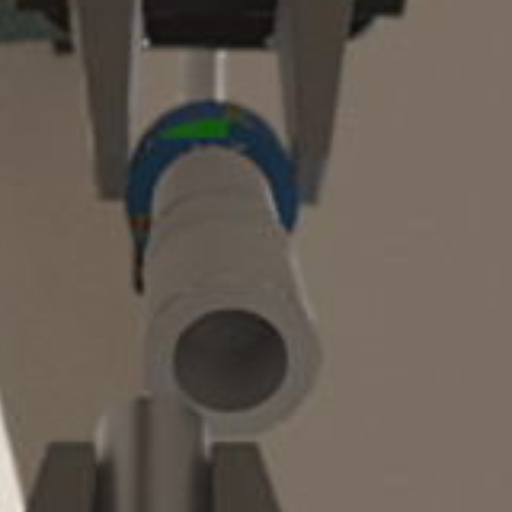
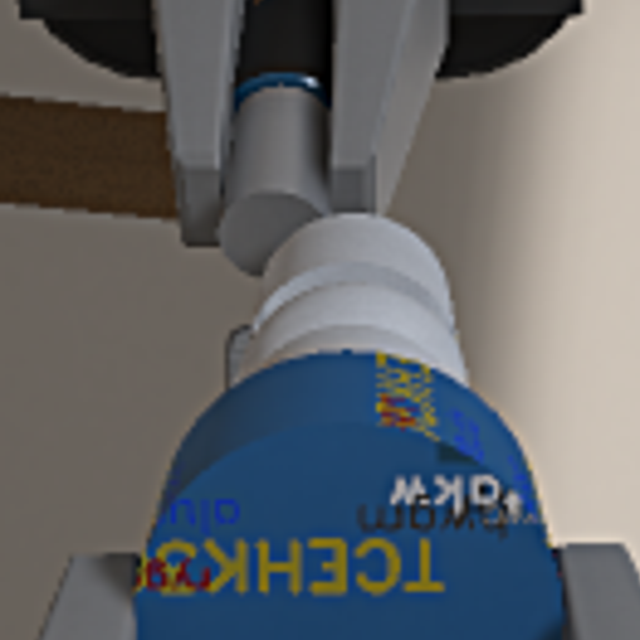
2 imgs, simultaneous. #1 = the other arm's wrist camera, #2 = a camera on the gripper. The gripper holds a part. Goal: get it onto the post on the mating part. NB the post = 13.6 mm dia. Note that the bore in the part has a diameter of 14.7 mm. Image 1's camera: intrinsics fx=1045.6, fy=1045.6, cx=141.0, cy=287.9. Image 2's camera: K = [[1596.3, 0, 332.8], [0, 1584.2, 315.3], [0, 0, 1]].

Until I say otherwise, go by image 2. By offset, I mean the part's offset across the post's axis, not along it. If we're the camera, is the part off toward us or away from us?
away from us

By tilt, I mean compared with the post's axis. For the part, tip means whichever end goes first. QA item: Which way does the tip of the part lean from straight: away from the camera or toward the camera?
The tip leans 21° away from the camera.

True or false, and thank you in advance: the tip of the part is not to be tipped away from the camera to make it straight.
True

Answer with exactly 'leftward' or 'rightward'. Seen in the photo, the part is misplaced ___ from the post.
rightward

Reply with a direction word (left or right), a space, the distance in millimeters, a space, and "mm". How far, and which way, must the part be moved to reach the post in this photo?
left 10.1 mm
